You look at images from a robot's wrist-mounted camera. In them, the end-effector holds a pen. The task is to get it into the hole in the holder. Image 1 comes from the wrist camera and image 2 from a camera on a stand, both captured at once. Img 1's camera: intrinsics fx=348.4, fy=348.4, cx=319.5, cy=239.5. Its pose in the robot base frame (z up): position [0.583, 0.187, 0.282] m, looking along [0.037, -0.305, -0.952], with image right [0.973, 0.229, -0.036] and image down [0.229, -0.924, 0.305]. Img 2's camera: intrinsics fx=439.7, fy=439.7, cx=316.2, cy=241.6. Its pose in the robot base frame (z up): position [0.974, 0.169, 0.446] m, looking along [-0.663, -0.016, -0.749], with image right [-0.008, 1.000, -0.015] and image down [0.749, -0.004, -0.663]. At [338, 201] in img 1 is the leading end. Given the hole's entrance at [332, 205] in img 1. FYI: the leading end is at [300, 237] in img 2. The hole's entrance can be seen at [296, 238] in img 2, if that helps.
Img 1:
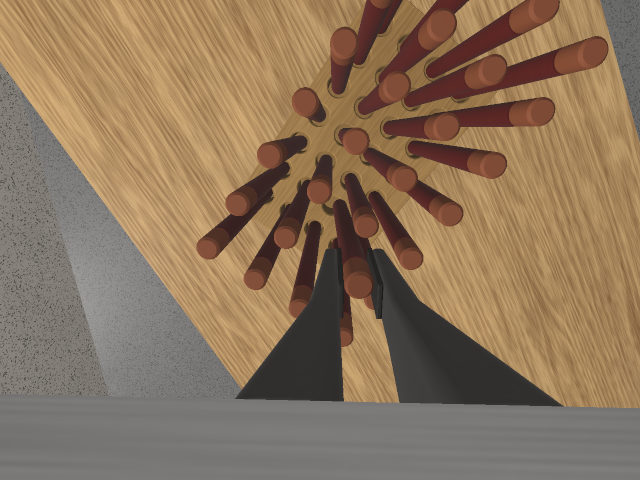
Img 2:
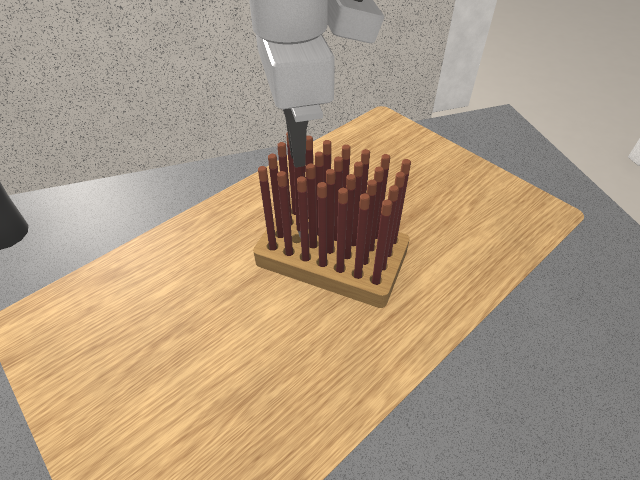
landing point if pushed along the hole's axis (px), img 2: [300, 240]
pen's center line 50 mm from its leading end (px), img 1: [342, 216]
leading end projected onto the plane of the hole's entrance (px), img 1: [338, 200]

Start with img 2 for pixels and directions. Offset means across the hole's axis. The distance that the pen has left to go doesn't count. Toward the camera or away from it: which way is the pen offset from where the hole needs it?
Toward
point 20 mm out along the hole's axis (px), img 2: [296, 227]
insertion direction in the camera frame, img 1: [0.04, -0.30, 0.95]
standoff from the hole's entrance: 5 mm

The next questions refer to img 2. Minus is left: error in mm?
5 mm

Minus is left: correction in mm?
-5 mm
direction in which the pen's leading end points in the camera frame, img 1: [0.01, -0.29, 0.96]

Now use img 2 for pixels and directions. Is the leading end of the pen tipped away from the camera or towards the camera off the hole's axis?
away

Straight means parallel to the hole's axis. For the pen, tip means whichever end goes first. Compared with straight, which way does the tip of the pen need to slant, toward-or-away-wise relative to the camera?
Toward the camera
